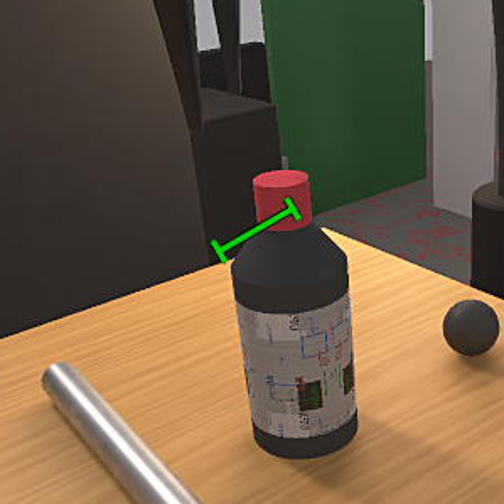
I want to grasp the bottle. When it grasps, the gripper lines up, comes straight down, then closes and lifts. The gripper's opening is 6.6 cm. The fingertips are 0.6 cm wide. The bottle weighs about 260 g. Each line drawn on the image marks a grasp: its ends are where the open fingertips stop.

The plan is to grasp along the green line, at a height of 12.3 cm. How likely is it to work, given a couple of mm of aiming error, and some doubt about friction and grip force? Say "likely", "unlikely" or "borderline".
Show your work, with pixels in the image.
Open fingertips: [219, 251] and [292, 208]
Way in: clear.
The fingers overlap it by 0.4 cm from their tips.
They meet a corner or a slope.
That's too steep for friction to hold.
Answer: unlikely
